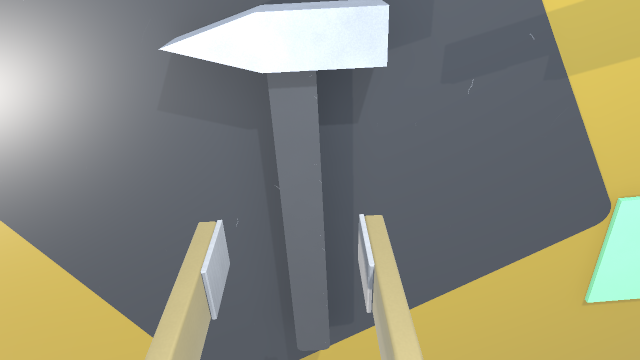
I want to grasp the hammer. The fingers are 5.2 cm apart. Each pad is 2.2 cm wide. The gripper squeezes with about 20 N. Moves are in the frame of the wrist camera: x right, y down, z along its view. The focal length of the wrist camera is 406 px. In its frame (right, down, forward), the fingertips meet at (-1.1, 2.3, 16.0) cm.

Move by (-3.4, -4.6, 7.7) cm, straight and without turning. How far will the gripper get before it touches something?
All the way
